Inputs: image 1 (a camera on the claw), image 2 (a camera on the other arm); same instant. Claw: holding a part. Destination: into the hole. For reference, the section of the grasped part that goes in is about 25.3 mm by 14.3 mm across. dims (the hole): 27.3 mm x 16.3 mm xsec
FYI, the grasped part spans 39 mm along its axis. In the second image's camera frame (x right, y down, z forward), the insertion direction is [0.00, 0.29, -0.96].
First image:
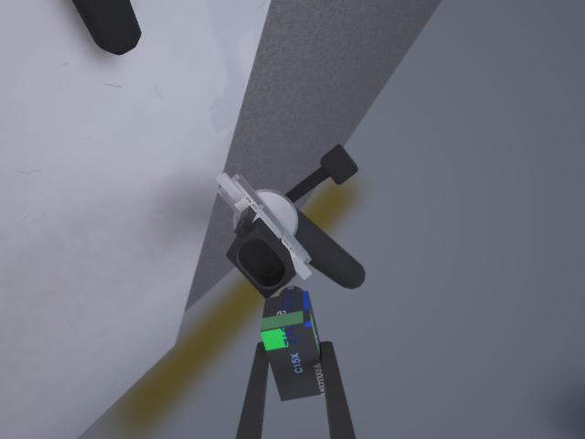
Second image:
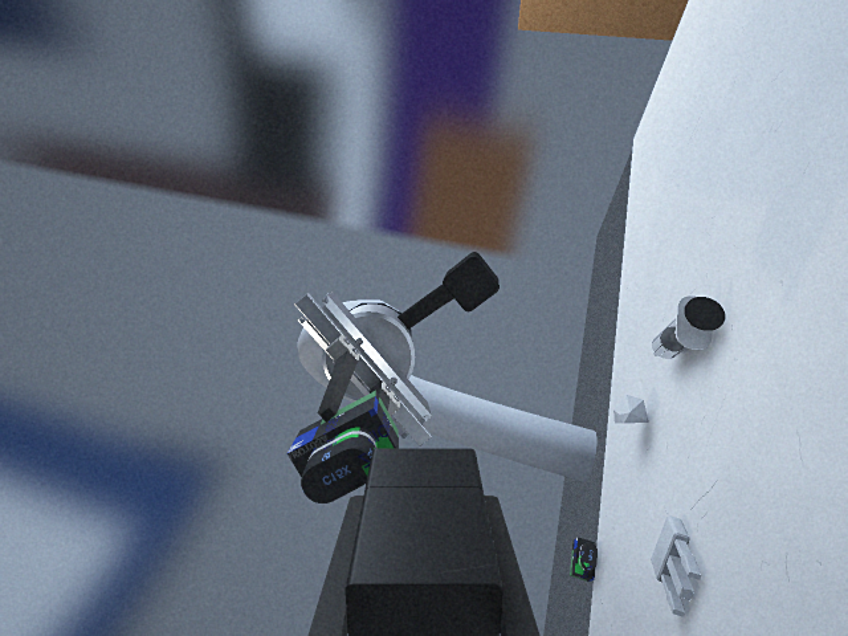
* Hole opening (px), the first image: (261, 264)
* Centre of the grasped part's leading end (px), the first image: (294, 306)
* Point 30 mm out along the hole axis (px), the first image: (259, 284)
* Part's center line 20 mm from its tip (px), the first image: (295, 331)
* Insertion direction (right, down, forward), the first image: [-0.08, -0.13, 0.99]
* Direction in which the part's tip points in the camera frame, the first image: [0.00, -0.29, 0.96]
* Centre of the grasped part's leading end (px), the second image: (337, 476)
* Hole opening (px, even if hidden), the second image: (423, 477)
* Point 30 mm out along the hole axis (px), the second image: (423, 426)
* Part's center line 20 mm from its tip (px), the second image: (344, 449)
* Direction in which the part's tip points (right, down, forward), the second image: [0.08, 0.12, -0.99]
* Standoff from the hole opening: 2.2 mm
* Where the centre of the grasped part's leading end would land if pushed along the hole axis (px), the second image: (336, 480)
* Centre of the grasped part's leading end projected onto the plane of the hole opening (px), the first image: (294, 304)

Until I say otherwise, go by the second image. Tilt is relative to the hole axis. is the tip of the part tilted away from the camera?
no

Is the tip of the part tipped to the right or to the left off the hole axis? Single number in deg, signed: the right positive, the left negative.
3

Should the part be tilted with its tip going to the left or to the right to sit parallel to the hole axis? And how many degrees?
3° left

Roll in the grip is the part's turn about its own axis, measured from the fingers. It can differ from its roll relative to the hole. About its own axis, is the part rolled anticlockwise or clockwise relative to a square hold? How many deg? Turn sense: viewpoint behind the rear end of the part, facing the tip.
12° anticlockwise

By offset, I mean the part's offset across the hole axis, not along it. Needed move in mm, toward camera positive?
5.5 mm

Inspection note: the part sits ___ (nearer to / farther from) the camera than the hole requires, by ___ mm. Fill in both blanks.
Farther from, 5.5 mm

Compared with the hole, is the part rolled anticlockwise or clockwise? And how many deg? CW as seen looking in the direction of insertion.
27° clockwise

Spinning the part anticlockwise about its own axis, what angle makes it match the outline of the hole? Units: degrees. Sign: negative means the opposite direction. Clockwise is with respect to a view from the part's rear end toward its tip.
27
